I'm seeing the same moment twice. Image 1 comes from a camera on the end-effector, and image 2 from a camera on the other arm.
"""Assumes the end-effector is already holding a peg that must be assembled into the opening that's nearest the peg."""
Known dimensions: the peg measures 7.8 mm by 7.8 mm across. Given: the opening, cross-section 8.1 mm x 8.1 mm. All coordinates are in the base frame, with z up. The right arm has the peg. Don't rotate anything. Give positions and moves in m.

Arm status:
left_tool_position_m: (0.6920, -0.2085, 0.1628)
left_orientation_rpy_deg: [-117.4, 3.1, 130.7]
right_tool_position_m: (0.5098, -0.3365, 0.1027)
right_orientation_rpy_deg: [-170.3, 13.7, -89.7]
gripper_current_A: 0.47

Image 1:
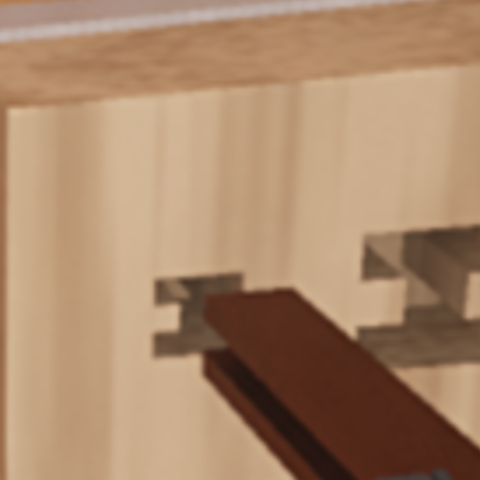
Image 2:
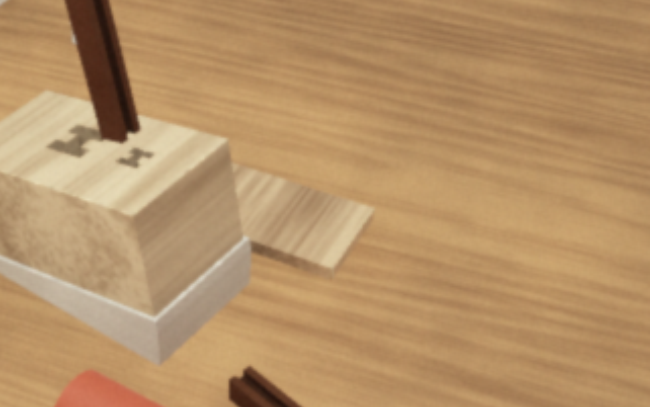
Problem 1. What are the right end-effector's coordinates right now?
(0.5098, -0.3365, 0.1027)
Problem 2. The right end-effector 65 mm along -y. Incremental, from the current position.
(0.0000, -0.0650, 0.0000)
